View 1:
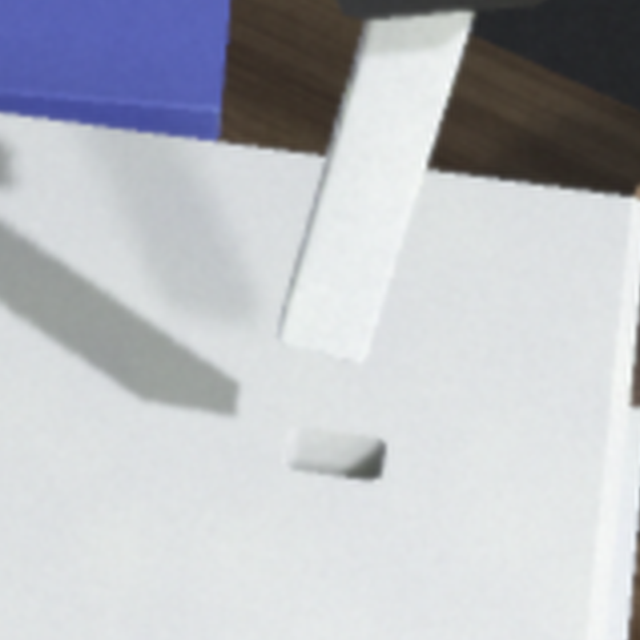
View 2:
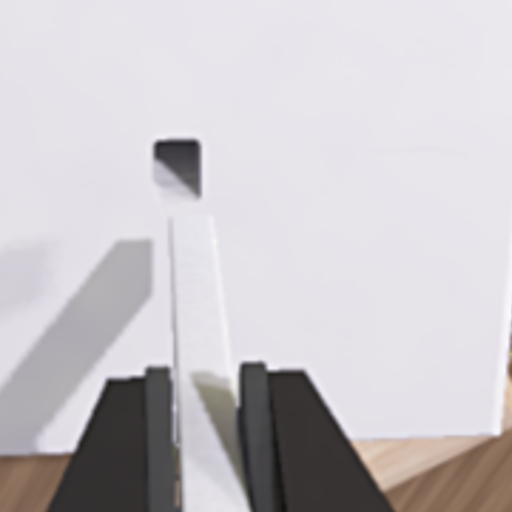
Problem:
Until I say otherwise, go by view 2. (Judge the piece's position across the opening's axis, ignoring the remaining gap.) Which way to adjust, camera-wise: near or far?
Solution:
Near.
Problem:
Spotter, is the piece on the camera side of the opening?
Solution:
No
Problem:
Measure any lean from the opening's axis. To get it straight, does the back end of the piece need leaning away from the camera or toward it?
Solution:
Away from the camera
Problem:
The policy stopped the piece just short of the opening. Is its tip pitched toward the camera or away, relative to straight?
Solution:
Its tip is pitched away from the camera.
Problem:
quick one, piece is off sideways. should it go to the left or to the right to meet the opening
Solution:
to the left
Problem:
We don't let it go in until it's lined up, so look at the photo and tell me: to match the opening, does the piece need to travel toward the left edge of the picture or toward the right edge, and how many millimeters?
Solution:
Toward the left edge, 0.9 mm
